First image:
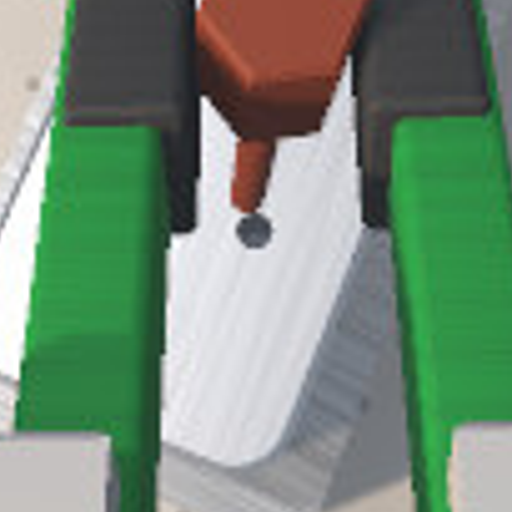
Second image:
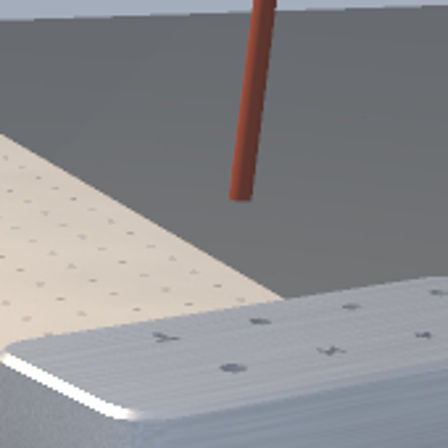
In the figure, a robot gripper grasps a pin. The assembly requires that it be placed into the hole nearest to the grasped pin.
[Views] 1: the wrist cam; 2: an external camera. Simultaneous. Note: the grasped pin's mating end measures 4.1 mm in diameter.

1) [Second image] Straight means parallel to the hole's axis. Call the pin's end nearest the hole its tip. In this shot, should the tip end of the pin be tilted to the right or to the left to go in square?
It should be tilted to the right.
